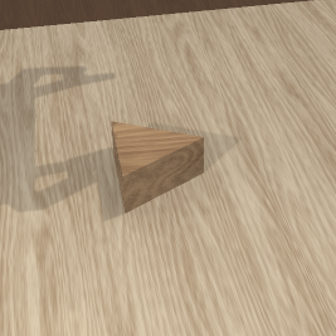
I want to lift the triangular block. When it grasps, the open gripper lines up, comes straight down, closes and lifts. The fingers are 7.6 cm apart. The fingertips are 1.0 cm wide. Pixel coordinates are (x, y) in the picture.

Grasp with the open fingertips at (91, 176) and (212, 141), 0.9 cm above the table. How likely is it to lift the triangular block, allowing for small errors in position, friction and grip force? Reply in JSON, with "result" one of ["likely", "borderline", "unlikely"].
{"result": "borderline"}
